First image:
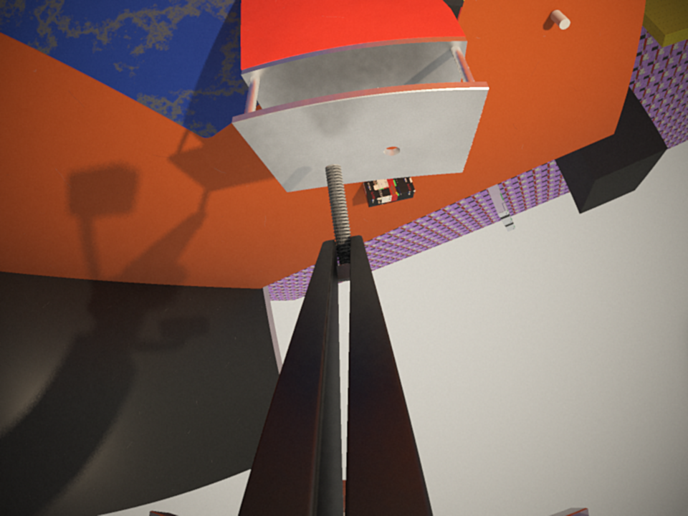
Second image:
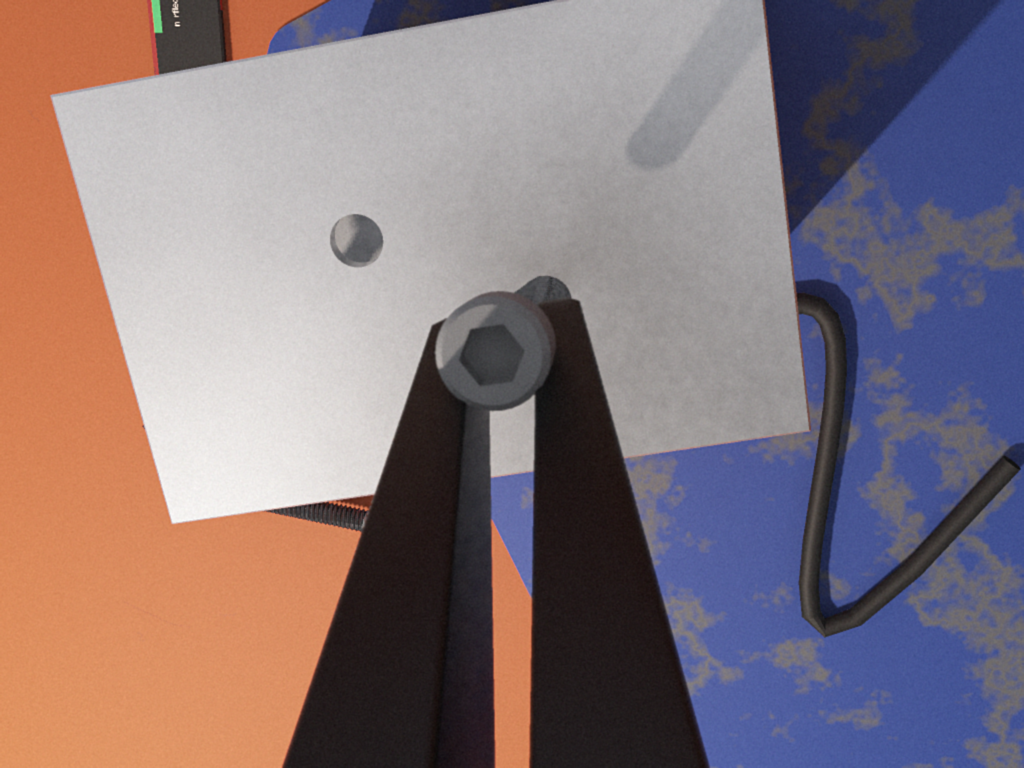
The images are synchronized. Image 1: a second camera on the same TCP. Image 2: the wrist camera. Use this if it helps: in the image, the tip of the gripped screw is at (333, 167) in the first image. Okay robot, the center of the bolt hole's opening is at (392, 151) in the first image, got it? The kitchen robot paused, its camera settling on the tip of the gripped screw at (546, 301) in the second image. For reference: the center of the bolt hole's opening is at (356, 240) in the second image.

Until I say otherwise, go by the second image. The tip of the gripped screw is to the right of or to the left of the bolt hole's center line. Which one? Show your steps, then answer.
Leading end at (546, 301), bolt hole at (356, 240)
Gap along the axis ≈ 12.7 mm
Pushed straight in, it lands at (548, 283)
Its miss has a component of 191.4 px to the right
Scale that way ≈ 6.16 px/mm
Offset = 191.4 / 6.16 = 31.1 mm
Answer: right

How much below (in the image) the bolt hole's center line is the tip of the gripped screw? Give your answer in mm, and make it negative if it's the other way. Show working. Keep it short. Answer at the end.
Leading end at (546, 301), bolt hole at (356, 240)
Gap along the axis ≈ 12.7 mm
Pushed straight in, it lands at (548, 283)
Its miss has a component of 40.1 px toward the bottom of the picture
Scale that way ≈ 6.1 px/mm
Offset = 40.1 / 6.1 = 6.6 mm
Answer: 6.6

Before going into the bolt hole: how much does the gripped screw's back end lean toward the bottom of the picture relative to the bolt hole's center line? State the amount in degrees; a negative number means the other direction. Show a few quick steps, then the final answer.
Leading end at (546, 301)
50 mm back along its center line: (497, 349)
If it were straight, that would be at (535, 405)
The difference has a component of 53.4 px toward the top of the picture
At about 8.7 px/mm, that's 53.4 / 8.7 = 6.1 mm
Its back end leans asin(6.1 / 50) = 7° that way, so its leading end points toward the bottom of the picture
Answer: -7

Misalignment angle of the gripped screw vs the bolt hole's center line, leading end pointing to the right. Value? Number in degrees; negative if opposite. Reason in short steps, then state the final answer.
Leading end at (546, 301)
50 mm back along its center line: (497, 349)
If it were straight, that would be at (535, 405)
The difference has a component of 38.1 px to the left
At about 9.09 px/mm, that's 38.1 / 9.09 = 4.2 mm
Its back end leans asin(4.2 / 50) = 5° that way, so its leading end points to the right
Answer: 5
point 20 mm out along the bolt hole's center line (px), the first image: (396, 184)
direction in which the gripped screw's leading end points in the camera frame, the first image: [-0.14, -0.98, 0.12]
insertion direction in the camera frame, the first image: [-0.05, -0.97, 0.25]
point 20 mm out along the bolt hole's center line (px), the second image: (331, 265)
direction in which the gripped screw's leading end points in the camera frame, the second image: [0.14, -0.18, 0.97]
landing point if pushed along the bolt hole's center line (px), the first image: (332, 145)

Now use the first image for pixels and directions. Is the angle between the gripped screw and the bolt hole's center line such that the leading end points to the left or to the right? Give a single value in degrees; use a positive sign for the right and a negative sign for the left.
-4

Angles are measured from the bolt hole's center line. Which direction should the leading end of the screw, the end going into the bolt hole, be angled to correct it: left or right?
right

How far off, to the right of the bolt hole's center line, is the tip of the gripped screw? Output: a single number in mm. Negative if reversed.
-30.2
